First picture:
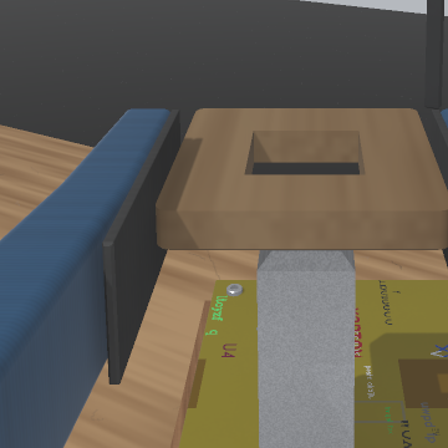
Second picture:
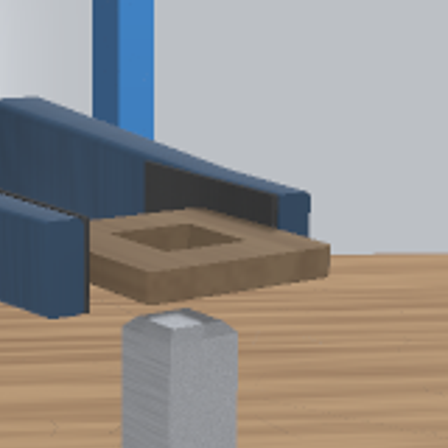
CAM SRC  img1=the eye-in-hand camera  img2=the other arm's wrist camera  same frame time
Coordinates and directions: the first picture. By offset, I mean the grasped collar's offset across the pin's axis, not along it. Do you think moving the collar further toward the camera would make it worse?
Yes

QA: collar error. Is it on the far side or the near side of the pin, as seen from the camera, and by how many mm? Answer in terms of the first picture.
Near side, 1.2 mm
